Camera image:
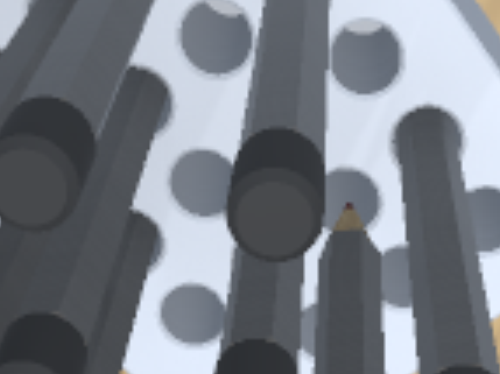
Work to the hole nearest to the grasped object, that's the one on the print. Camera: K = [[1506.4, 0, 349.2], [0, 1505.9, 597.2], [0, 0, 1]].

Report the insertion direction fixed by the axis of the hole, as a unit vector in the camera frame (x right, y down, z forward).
[0.00, -0.57, 0.82]
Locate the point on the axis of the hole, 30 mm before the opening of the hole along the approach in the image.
[345, 279]
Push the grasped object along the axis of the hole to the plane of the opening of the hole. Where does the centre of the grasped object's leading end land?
[349, 201]
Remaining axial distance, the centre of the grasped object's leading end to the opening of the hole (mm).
1.9 mm
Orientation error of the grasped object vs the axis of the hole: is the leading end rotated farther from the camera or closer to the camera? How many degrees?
0 degrees
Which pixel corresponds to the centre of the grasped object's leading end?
[349, 205]
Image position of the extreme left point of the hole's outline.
[311, 203]
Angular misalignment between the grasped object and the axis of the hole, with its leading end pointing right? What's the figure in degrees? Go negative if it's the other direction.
0
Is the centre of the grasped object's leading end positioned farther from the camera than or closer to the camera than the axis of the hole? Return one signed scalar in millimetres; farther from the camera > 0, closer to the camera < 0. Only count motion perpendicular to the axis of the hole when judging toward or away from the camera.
-0.4
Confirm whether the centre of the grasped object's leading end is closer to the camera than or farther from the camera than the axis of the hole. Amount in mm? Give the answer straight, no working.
0.4 mm closer
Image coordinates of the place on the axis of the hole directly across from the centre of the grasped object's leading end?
[345, 207]
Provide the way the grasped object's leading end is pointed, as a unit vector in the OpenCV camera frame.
[0.00, -0.57, 0.82]
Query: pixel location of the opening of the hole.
[345, 203]
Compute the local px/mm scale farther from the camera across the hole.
6.1
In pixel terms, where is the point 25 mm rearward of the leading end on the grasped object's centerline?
[349, 267]
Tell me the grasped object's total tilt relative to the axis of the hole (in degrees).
0
